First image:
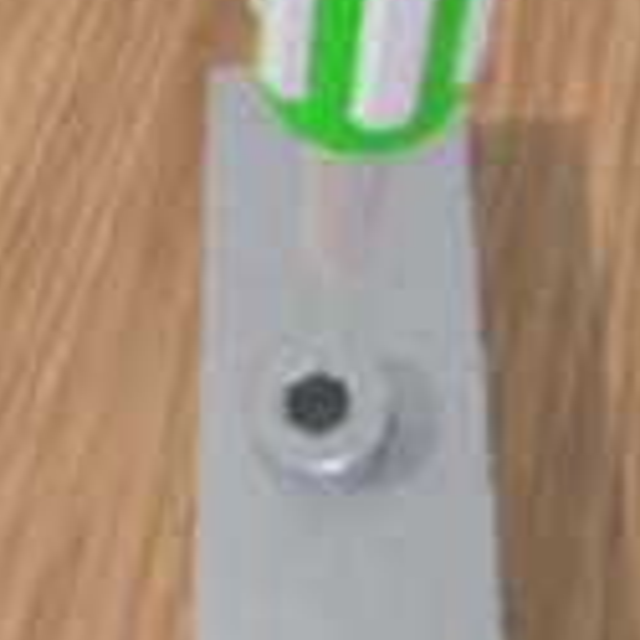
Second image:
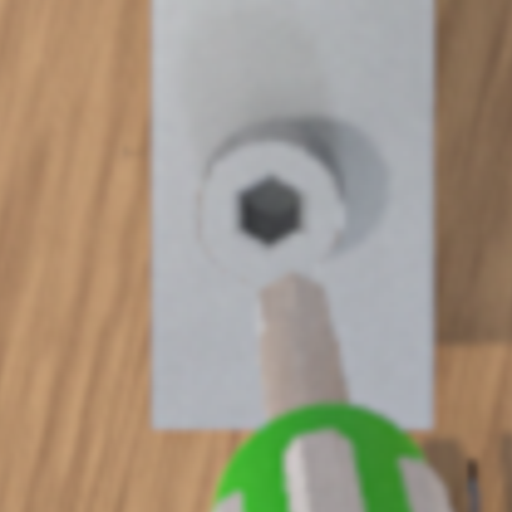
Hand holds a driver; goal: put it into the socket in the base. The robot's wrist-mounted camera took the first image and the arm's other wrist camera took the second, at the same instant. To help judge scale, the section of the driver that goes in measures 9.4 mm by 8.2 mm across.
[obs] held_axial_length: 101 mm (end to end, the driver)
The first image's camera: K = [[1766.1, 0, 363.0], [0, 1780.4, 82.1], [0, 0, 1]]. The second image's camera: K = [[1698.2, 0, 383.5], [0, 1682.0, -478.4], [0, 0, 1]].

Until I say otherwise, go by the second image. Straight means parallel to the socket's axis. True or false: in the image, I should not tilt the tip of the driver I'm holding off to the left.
True
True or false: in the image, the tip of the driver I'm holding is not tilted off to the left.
False
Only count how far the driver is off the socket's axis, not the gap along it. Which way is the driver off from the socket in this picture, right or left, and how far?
Right, 4.6 mm
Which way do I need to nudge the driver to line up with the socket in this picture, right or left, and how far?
Left, 4.6 mm
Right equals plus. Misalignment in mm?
4.6 mm
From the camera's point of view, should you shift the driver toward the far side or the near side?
The far side
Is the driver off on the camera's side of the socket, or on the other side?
the camera's side
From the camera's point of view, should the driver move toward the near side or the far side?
Toward the far side.
